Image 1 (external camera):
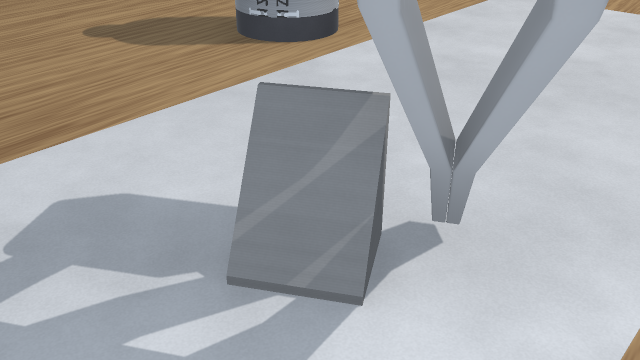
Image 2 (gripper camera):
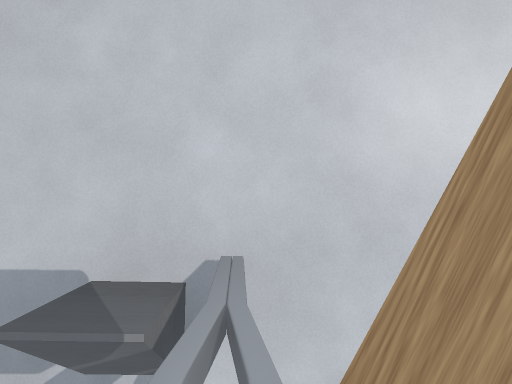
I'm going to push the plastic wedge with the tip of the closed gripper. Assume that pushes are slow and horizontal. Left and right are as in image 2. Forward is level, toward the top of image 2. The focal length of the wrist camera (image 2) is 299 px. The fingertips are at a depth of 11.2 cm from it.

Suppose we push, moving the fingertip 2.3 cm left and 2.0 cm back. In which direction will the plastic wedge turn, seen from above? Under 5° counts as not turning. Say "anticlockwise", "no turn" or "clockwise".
clockwise

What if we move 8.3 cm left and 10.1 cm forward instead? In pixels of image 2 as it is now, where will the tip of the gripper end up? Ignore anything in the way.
(15, 3)

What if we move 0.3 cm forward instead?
(232, 262)
